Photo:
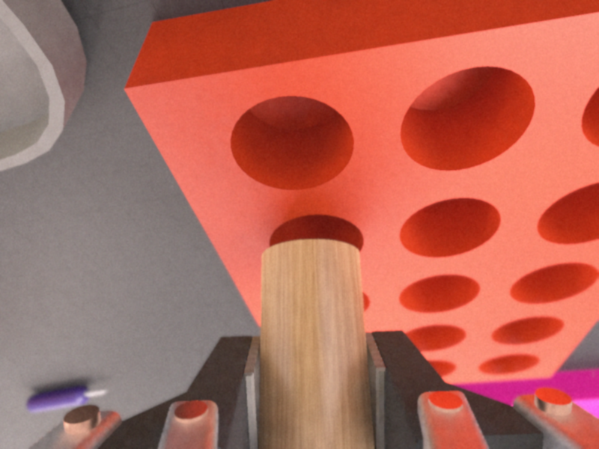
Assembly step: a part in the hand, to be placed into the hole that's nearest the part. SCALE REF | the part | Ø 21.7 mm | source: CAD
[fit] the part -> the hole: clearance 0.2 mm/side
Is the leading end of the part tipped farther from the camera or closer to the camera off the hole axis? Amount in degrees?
closer, 15.8 degrees
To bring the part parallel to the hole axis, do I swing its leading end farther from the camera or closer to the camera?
farther
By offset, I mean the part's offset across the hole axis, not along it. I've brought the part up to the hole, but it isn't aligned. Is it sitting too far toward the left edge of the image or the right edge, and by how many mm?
The left edge, 1.4 mm
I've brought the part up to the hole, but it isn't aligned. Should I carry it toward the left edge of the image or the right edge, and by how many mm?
The right edge, 1.4 mm
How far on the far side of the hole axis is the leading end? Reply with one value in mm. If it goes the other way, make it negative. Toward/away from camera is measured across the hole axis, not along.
-2.0
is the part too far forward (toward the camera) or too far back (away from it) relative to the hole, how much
too far forward, 2.0 mm
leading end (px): (310, 256)
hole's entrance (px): (316, 244)
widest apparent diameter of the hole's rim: 94 px
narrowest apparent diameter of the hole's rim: 55 px
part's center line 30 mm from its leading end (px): (315, 402)
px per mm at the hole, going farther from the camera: 2.5
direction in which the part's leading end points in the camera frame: [-0.02, -0.92, 0.39]
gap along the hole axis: 4.6 mm
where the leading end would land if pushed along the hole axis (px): (310, 239)
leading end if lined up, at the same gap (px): (317, 261)
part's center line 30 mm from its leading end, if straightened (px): (314, 395)
